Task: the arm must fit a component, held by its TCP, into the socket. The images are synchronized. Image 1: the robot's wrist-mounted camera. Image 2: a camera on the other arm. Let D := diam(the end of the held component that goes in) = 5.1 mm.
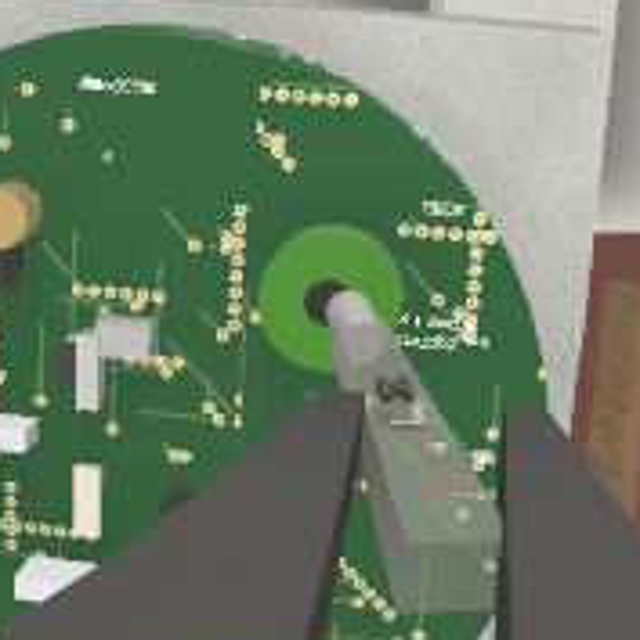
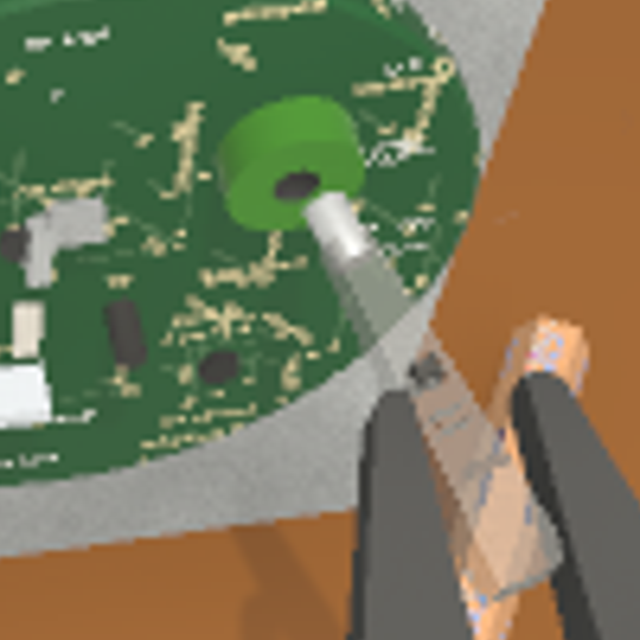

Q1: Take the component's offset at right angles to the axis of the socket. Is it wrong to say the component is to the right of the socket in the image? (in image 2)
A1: No
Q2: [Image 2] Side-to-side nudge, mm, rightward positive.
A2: -2.4 mm
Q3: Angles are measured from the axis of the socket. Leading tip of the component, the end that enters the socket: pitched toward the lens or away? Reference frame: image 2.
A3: Toward the lens
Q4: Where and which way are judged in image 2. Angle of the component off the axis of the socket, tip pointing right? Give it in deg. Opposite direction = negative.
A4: -11
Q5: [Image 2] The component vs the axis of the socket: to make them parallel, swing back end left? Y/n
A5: yes
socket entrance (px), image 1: (328, 303)
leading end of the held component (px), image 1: (348, 310)
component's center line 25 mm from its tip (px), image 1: (393, 422)
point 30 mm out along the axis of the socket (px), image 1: (295, 375)
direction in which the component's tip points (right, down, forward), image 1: [-0.22, -0.44, 0.87]
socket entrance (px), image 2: (296, 186)
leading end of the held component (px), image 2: (323, 202)
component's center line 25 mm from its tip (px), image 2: (422, 388)
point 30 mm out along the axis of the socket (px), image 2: (357, 401)
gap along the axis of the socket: 2.9 mm
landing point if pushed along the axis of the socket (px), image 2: (317, 183)
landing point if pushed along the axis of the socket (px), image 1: (350, 304)
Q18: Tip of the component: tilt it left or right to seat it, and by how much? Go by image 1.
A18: Right by 15°
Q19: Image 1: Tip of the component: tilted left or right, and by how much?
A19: Left by 15°
